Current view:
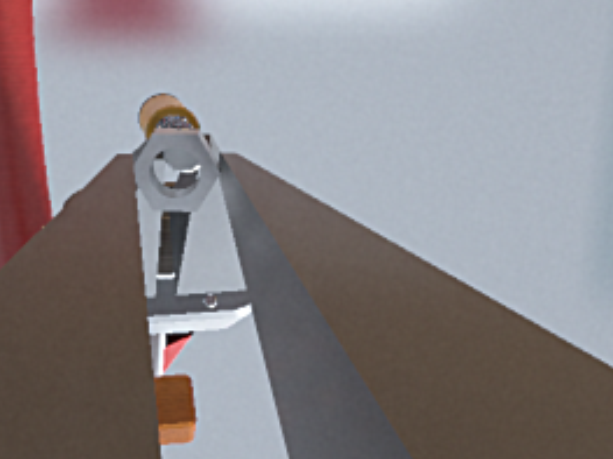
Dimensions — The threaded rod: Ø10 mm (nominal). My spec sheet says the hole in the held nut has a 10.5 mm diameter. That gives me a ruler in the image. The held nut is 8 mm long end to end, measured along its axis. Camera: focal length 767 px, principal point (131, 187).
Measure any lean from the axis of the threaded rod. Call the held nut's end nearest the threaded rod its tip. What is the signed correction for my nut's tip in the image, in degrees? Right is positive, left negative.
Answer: -9°
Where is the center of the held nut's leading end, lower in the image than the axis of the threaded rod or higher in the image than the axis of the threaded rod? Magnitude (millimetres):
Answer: lower, 3 mm
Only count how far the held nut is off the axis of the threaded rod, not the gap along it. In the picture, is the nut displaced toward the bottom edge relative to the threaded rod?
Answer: Yes
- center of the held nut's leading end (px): (177, 165)
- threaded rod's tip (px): (184, 150)
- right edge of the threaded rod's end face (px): (206, 150)
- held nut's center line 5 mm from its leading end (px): (176, 169)
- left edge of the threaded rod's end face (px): (162, 150)
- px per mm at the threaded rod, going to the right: 4.6
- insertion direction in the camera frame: [-0.03, -0.19, 0.98]
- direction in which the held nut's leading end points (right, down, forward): [0.13, -0.21, 0.97]
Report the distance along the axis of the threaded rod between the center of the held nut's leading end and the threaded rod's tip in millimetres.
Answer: Unclear when looking along the axis: probably 0 to 7 mm. A side view would help.
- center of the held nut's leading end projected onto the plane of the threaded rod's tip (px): (177, 164)
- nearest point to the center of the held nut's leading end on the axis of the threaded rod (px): (185, 151)
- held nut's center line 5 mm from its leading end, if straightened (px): (180, 169)
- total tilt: 9 deg
